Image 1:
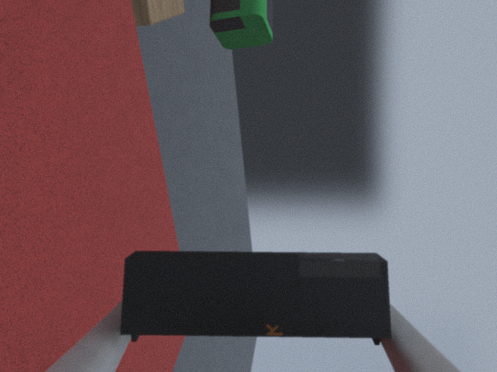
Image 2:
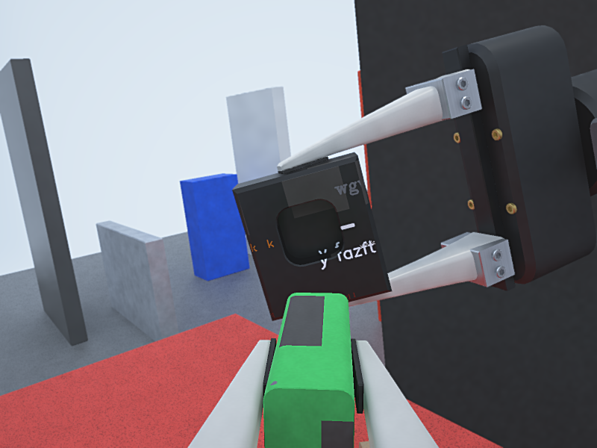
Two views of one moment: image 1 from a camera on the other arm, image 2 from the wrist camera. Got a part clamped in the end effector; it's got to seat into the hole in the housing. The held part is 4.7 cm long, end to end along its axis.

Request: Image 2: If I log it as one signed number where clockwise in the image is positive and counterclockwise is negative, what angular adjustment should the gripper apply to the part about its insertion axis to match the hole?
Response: -15°
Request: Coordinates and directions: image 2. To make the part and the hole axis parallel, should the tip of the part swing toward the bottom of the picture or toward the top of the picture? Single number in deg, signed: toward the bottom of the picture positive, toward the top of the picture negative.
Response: 0
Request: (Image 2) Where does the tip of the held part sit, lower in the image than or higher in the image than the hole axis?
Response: Lower
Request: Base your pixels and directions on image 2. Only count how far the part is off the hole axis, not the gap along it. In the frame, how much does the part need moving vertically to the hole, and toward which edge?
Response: 8 mm, toward the top edge
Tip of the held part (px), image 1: (241, 33)
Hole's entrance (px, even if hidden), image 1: (269, 254)
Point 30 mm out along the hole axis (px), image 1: (269, 147)
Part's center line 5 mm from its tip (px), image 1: (242, 18)
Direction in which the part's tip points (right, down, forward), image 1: [-0.01, 0.97, -0.23]
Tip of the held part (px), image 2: (317, 321)
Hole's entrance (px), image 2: (310, 233)
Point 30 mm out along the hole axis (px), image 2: (309, 255)
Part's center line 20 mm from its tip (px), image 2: (314, 357)
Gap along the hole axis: 66 mm
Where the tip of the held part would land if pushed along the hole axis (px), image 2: (316, 253)
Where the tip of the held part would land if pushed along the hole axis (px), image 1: (239, 254)
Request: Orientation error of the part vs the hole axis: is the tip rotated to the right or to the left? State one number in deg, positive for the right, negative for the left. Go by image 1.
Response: 0
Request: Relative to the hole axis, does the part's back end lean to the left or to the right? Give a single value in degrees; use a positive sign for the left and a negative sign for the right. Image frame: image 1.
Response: 0
